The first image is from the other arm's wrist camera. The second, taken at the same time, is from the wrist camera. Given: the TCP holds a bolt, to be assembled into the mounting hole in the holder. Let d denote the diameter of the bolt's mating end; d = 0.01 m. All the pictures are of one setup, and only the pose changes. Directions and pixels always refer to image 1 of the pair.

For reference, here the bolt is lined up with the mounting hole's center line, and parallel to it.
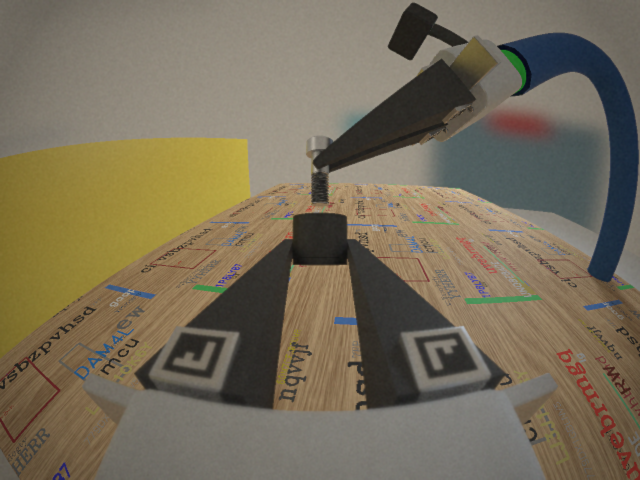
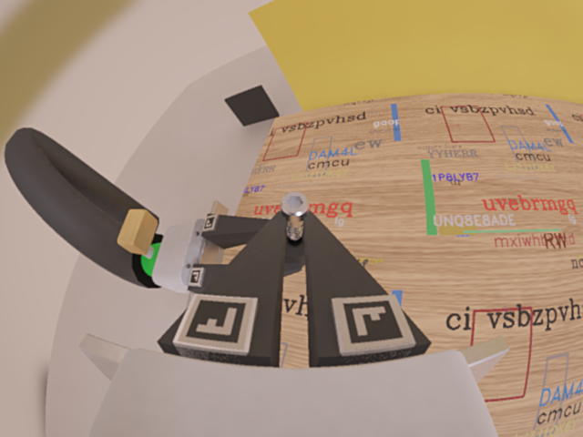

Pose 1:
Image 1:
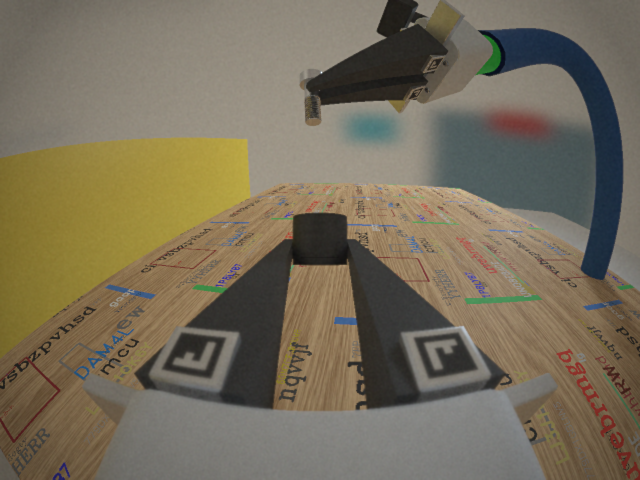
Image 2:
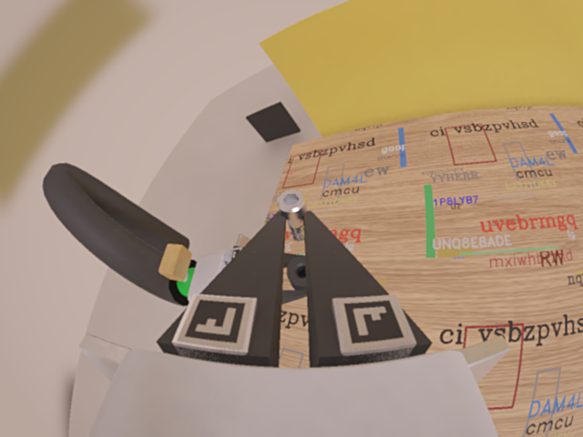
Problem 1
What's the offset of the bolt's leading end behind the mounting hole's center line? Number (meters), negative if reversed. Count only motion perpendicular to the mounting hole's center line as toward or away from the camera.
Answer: +0.0025
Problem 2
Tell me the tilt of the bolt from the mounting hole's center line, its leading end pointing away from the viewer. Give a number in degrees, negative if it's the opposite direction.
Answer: +2
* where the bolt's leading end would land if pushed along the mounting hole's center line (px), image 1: (312, 218)
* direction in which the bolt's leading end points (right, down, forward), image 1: [0.04, 1.00, -0.05]

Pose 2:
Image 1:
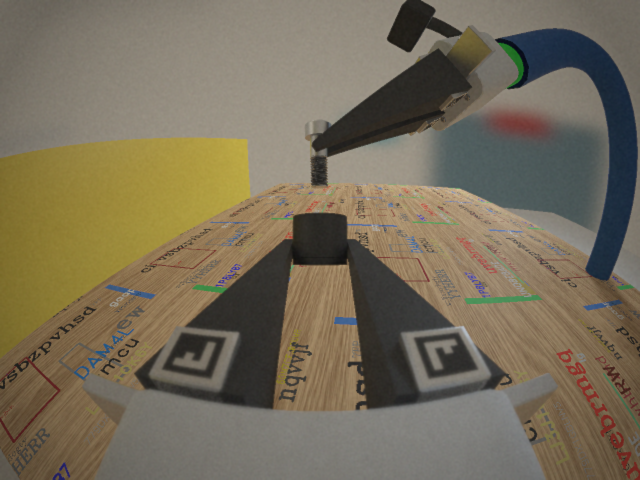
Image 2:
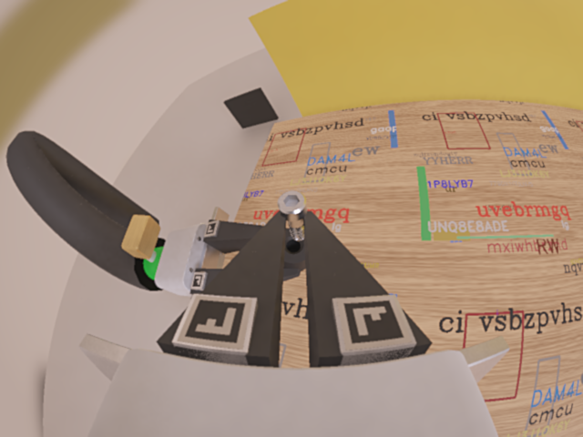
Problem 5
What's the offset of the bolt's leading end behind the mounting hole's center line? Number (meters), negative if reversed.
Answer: +0.0035
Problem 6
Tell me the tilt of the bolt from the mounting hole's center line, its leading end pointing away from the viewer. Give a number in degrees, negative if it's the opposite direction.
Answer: +8
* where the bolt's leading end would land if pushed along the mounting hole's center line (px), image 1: (319, 218)
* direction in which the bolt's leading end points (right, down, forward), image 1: [0.02, 1.00, 0.05]
